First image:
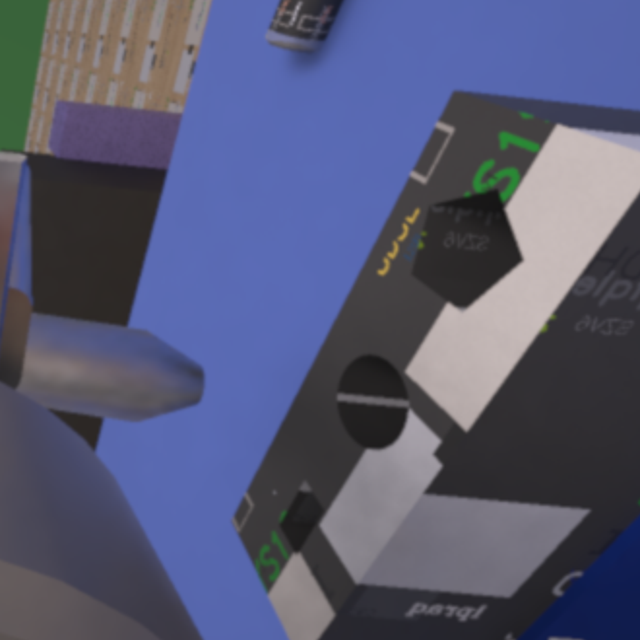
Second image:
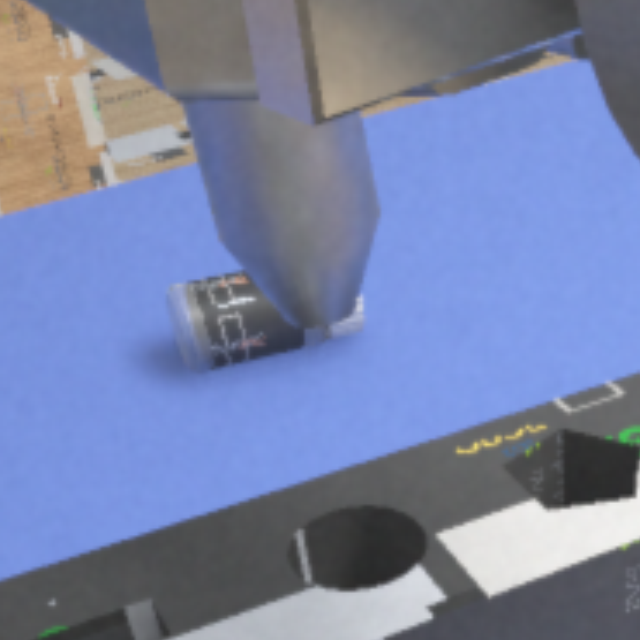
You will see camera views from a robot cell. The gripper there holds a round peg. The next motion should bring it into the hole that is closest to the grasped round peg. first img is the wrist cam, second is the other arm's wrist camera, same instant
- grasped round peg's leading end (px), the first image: (197, 384)
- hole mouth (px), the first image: (370, 401)
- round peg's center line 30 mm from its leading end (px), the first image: (56, 362)
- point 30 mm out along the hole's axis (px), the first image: (234, 388)
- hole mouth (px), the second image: (358, 546)
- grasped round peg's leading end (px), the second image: (321, 314)
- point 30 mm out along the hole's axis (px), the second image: (329, 370)
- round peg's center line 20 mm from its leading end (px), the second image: (285, 159)
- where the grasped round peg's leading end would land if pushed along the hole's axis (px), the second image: (358, 547)
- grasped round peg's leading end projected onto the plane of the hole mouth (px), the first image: (370, 401)
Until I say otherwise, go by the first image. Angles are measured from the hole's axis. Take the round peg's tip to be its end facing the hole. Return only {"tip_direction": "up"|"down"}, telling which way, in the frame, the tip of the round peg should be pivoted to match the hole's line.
{"tip_direction": "up"}
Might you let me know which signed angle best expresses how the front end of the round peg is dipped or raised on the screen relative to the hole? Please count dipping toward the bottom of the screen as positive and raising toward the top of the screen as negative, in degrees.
+3°
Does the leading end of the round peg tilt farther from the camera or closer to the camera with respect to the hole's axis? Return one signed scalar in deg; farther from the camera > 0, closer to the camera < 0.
-7
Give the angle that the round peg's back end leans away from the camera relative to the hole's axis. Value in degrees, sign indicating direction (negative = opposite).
7
